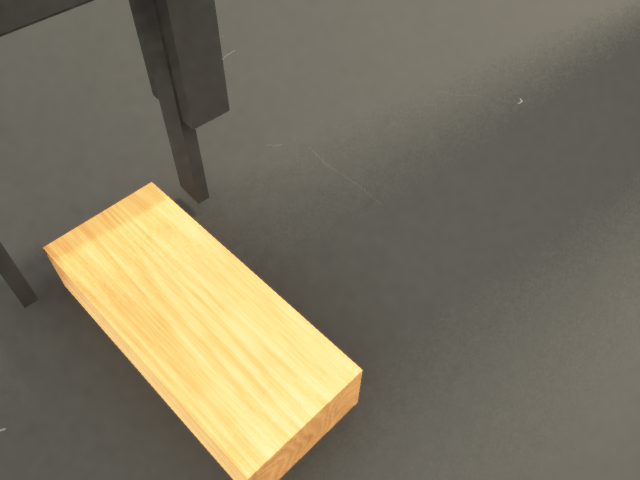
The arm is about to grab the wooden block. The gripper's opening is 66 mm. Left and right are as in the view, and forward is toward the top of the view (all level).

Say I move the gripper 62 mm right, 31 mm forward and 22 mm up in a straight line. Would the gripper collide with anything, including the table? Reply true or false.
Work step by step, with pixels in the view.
Path of the gripper's tip: (116, 240) to (282, 141)
Height above the table: 5 mm to 26 mm
After 12 mm, a finger hits the wooden block at (57, 270).
Answer: true
